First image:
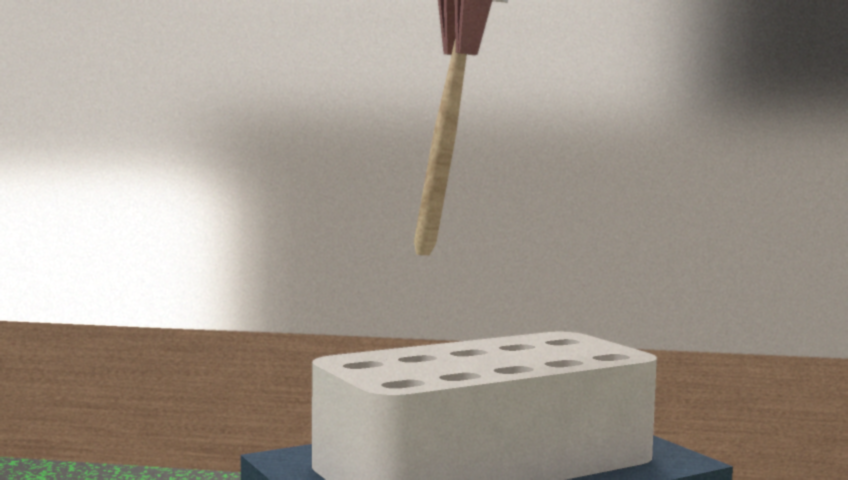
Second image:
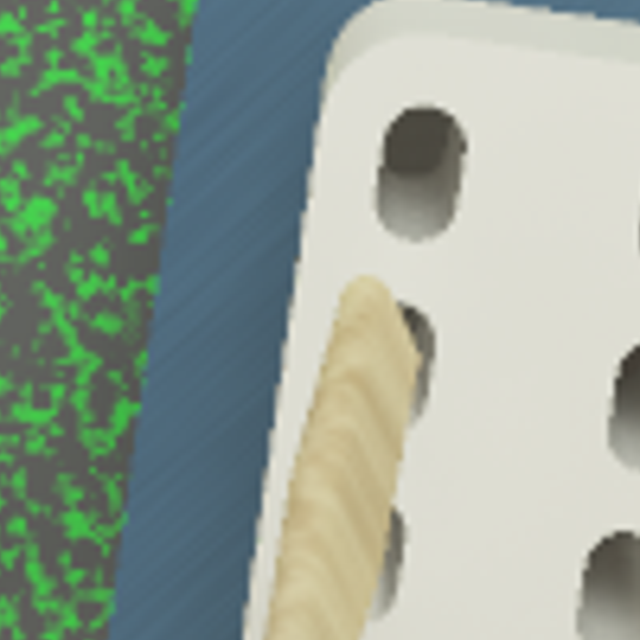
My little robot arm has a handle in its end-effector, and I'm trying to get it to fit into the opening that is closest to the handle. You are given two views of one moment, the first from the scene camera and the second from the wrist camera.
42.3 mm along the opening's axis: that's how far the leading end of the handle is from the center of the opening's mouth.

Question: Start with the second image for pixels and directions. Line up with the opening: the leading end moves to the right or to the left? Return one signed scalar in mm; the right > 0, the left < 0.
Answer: +4.1
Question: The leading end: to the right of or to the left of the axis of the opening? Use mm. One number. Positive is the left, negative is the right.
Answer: +4.1
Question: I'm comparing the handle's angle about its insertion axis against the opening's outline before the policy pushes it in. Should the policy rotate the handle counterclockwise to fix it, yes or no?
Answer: No.
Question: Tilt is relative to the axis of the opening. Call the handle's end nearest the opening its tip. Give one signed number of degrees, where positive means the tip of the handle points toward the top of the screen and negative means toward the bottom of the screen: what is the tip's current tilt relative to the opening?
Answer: 7.6
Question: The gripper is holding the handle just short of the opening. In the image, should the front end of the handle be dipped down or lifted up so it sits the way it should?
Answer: down
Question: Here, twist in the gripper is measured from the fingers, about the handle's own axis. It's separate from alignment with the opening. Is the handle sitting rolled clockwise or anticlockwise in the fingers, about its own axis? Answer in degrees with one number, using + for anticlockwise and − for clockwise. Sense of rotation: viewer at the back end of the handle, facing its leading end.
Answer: +32.0
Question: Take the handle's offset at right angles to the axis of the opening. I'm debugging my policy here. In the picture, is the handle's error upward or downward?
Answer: Downward
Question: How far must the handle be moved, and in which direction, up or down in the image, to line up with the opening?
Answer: 3.9 mm up
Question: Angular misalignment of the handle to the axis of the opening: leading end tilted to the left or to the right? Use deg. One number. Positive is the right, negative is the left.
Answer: +5.3
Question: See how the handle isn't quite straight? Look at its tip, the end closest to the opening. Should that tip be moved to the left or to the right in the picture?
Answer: Left
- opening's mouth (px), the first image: (403, 384)
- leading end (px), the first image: (422, 254)
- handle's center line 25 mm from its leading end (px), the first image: (437, 177)
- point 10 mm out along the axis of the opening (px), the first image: (403, 353)
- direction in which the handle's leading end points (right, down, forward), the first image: [-0.18, 0.98, 0.10]
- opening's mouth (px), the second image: (420, 174)
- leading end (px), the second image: (383, 311)
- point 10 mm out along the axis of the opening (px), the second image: (422, 193)
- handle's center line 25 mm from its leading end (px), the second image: (356, 434)
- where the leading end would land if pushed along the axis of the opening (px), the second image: (381, 209)
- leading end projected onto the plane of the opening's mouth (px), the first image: (420, 385)
